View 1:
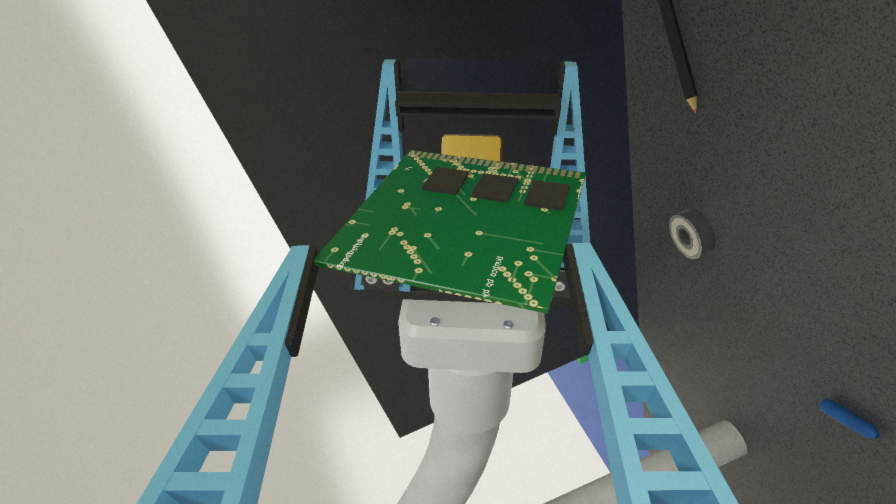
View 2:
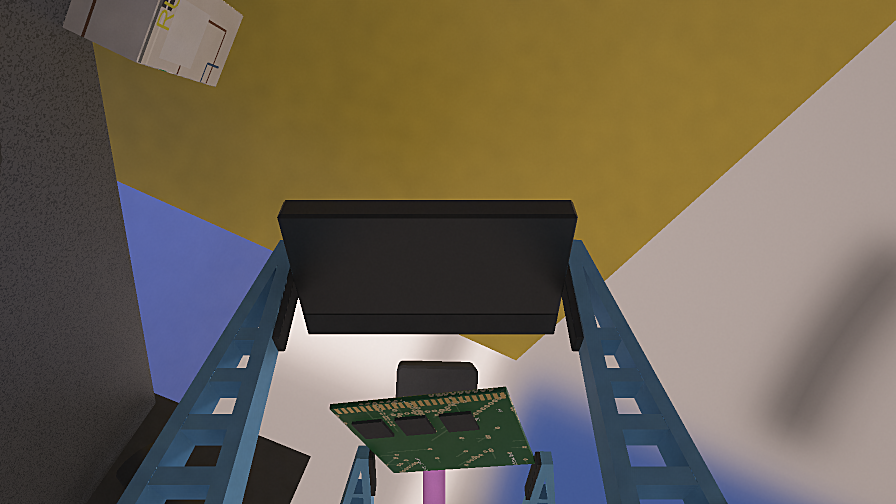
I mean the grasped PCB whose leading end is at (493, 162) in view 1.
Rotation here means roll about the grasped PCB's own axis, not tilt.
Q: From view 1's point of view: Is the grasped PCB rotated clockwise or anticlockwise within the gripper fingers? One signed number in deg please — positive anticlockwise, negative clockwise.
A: 1

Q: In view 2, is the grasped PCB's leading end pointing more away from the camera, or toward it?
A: Toward

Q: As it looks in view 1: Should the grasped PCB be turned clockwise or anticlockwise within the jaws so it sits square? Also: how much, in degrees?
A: 1° clockwise

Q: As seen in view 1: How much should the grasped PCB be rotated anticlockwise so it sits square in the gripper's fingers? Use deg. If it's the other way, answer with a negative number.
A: -1
